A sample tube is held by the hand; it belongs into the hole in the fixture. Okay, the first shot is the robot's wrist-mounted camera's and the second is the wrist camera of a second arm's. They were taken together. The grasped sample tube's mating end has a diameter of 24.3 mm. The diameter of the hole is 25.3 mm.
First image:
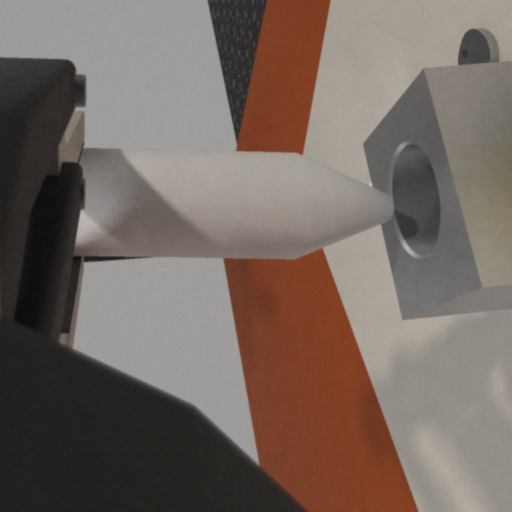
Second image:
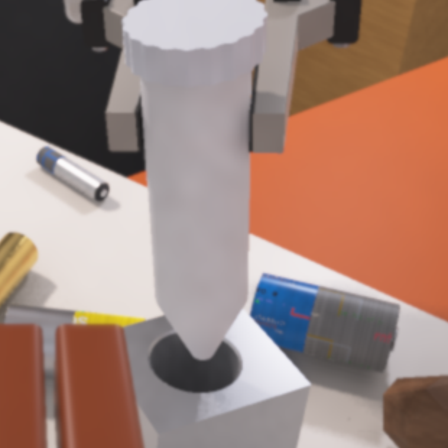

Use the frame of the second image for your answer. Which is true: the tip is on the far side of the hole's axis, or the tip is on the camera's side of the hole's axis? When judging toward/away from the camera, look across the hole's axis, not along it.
Camera's side

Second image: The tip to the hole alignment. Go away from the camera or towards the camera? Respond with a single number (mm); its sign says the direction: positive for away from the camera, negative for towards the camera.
+2

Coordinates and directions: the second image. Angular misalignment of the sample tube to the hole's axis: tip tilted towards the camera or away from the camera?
Away

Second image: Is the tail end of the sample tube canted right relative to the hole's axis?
No

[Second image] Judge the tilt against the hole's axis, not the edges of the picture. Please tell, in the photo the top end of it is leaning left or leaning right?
left

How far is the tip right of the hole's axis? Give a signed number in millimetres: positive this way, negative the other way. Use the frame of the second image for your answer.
+2

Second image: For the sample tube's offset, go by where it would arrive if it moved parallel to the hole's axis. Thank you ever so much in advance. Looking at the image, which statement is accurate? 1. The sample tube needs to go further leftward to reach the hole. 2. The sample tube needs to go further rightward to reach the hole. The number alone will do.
1

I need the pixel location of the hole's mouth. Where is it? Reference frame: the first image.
[412, 199]

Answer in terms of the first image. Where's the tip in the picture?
[388, 207]

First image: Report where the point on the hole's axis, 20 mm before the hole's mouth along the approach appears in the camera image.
[326, 208]

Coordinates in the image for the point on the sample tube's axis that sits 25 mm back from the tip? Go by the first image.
[280, 205]

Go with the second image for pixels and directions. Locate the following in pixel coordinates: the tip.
[202, 352]

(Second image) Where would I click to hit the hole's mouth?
[194, 359]

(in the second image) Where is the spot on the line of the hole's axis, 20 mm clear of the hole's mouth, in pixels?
[200, 305]

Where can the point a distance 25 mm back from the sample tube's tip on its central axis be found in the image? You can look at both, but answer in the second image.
[200, 284]

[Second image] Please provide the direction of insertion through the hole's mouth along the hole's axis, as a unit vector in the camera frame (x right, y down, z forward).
[0.03, 0.80, 0.59]

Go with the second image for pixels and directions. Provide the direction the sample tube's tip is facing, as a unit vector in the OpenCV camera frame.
[0.14, 0.78, 0.61]

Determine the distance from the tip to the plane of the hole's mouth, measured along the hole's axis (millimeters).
5

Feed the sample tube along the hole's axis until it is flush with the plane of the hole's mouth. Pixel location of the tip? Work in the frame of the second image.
[201, 364]

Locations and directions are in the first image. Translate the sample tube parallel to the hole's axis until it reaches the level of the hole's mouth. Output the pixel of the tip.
[408, 205]
